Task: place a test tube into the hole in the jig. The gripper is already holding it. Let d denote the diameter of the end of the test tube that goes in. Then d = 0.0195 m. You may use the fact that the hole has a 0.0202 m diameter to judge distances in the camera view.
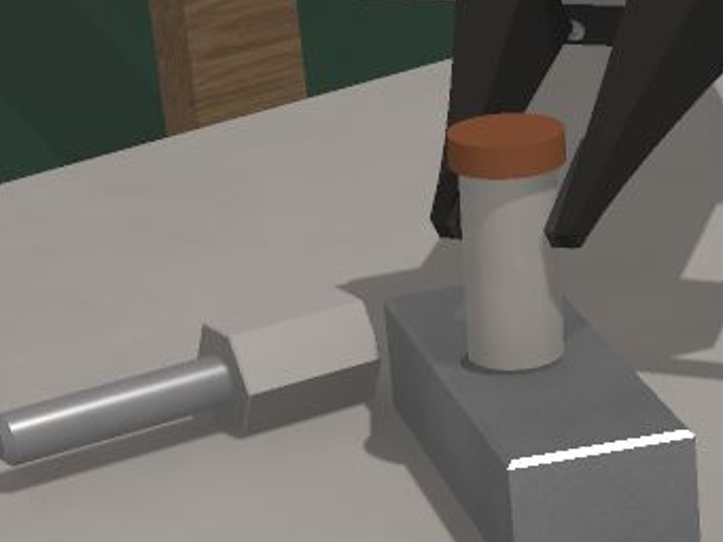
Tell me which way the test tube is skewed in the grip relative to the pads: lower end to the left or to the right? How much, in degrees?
2 degrees left
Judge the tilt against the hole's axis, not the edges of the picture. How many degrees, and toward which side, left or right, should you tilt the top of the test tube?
2 degrees, left
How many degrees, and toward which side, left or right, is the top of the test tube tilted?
2 degrees, right
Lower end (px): [516, 357]
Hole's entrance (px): [508, 357]
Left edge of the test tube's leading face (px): [473, 359]
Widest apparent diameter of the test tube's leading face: 85 px
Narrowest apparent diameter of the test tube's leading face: 30 px
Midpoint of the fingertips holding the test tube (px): [503, 236]
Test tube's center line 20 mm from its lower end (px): [511, 264]
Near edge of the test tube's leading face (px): [517, 372]
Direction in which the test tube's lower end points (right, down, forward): [0.06, 0.88, 0.47]
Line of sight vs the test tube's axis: 69 degrees
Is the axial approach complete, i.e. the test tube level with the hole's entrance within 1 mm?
Yes
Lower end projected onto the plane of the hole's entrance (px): [516, 360]
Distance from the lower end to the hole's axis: 0.0026 m
